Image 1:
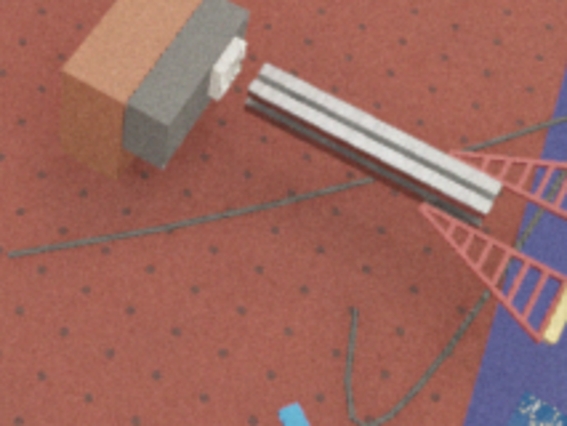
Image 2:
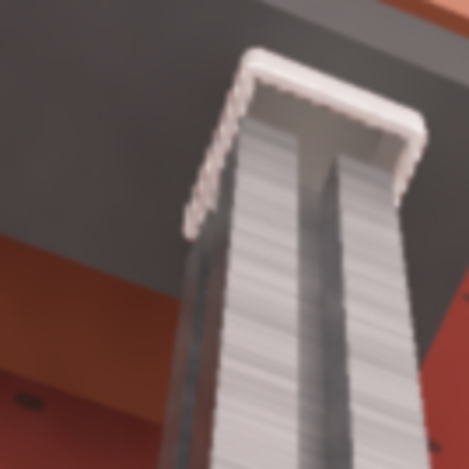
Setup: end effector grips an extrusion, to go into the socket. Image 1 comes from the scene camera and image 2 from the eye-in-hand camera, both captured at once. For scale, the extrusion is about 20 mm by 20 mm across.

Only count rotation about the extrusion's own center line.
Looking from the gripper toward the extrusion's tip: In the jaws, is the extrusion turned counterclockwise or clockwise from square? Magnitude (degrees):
21 deg clockwise
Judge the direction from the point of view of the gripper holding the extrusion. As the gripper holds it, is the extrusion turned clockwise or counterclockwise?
Clockwise
